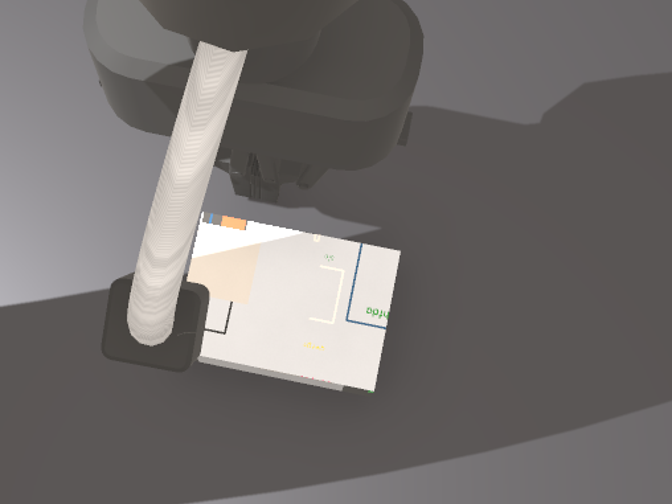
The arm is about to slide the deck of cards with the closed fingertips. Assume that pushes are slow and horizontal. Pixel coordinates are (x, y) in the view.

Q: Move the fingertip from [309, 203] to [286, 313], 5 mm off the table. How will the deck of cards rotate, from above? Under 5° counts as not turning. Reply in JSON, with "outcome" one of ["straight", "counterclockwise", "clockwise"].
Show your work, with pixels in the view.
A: In the view, it goes mostly down.
The center of mass is at [286, 304].
The push's line passes through the center of mass.
Pushing down, through the center of mass, slides it with almost no turn.
Answer: {"outcome": "straight"}
